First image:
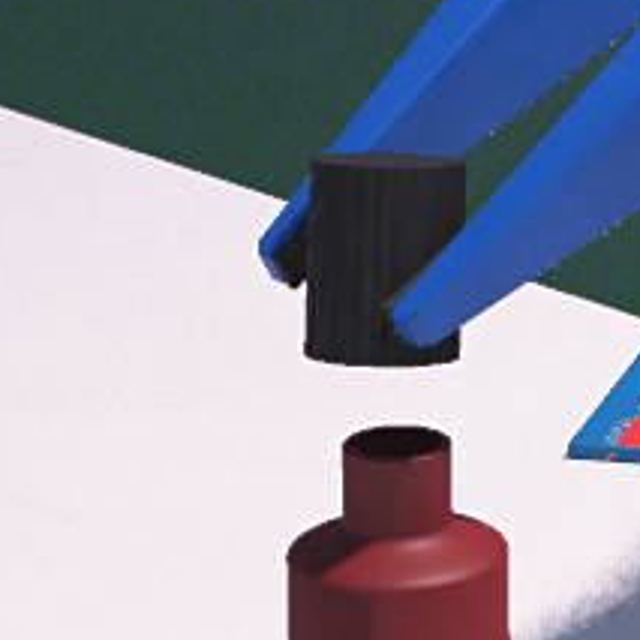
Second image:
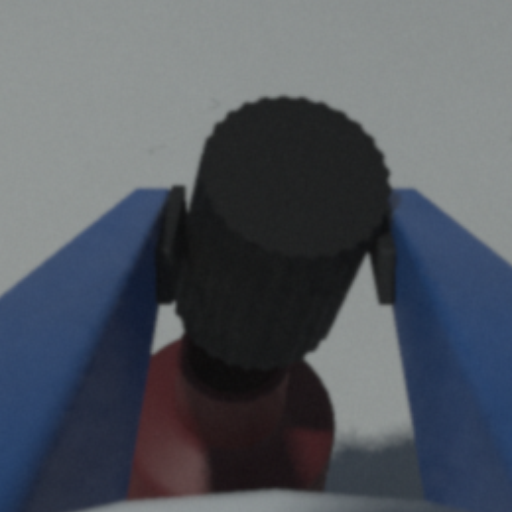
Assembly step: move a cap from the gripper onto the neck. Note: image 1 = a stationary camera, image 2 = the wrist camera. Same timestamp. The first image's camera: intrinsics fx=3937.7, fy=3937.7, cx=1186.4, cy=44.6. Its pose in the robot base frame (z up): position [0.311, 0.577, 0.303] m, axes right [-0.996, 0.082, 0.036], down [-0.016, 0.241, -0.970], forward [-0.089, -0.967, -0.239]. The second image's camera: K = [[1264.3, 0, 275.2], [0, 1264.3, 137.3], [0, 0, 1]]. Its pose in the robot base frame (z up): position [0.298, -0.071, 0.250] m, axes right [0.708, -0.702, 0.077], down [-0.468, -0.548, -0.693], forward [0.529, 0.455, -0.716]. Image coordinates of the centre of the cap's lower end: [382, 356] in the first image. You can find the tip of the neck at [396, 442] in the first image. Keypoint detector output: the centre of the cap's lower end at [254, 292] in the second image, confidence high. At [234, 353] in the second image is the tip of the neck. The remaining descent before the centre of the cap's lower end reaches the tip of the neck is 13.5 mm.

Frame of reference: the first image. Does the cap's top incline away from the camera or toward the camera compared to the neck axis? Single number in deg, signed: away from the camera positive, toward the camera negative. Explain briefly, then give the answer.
If it were straight, the cap would be seen about 72° from end-on
It's seen about 82° from end-on
Its top leans 82 - 72 = 10° away from the camera, so its leading end points toward the camera
So: 10

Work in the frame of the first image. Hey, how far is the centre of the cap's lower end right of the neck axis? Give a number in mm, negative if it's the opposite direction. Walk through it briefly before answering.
Leading end at [382, 356], neck at [396, 442]
Gap along the axis ≈ 13.5 mm
Pushed straight on, it lands at [383, 440]
Its miss has a component of 13.6 px left
Scale that way ≈ 6.67 px/mm
Offset = 13.6 / 6.67 = 2.0 mm
So: -2.0

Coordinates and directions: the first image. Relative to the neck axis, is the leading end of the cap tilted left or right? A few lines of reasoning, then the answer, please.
Leading end at [382, 356]
30 mm back along its center line: [388, 160]
If it were straight, that would be at [379, 166]
The difference has a component of 9.3 px right
At about 6.75 px/mm, that's 9.3 / 6.75 = 1.4 mm
Its top leans asin(1.4 / 30) = 3° that way, so its leading end points left
So: Left

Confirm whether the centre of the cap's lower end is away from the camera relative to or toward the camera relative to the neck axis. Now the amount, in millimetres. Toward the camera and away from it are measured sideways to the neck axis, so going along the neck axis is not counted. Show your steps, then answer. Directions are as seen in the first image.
The first image: leading end at [382, 356], neck at [396, 442]
The second image: leading end at [254, 292], neck at [234, 353]
Let g be the gap along the axis, d the offset away from the first image's camera, and s the offset to the right in the first image
s ≈ -2.0 mm
In the first image it looks 13.1 mm out along the axis: 0.94 g + 0.34 d = 13.1
In the second image it looks 2.1 mm across the axis (right is positive): 0.81 d - 0.58 s = 2.1
Solving: g = 13.5 mm, d = 1.2 mm
So: Away, 1.2 mm
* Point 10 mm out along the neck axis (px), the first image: [396, 380]
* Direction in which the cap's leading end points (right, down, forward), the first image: [-0.05, 1.00, 0.06]
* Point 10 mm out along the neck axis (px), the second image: [237, 312]
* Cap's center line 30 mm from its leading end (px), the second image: [297, 173]
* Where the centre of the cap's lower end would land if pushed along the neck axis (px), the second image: [248, 348]

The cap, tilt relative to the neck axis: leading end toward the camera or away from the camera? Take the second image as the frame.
Away

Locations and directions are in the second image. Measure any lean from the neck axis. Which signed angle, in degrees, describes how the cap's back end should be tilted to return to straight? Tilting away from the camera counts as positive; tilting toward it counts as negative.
+8°
